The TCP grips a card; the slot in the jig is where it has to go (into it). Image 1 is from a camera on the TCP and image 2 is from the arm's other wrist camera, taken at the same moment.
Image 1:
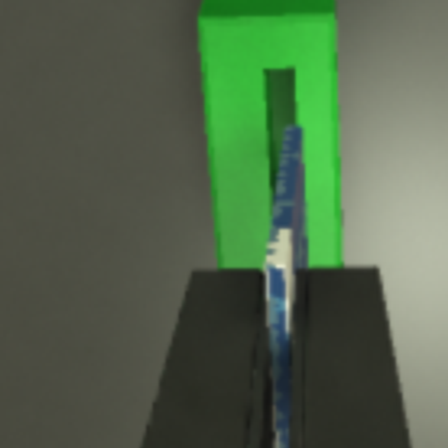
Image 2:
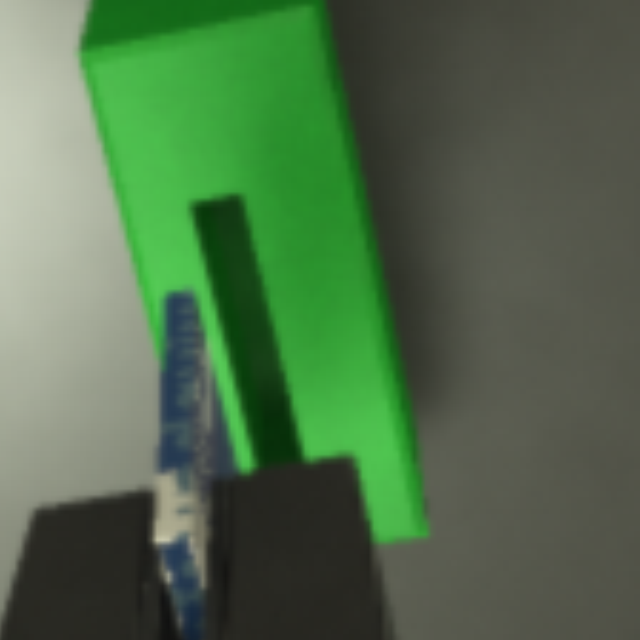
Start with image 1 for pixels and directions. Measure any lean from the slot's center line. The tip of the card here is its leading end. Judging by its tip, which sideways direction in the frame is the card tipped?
Right
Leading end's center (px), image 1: [298, 214]
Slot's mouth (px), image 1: [283, 158]
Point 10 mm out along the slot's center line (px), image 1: [281, 193]
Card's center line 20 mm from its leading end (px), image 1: [288, 303]
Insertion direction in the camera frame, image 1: [0.05, -0.42, 0.91]
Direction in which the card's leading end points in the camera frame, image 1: [0.09, -0.42, 0.90]
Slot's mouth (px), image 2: [252, 348]
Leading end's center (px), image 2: [216, 437]
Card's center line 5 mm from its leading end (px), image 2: [217, 473]
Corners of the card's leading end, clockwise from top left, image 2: [164, 292], [194, 286], [266, 574], [238, 579]
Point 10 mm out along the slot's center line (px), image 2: [250, 412]
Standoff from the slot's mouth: 14.1 mm
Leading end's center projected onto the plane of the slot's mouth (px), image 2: [222, 345]
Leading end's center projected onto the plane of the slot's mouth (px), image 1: [300, 163]

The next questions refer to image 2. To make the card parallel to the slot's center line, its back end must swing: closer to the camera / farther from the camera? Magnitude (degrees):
1 degree farther
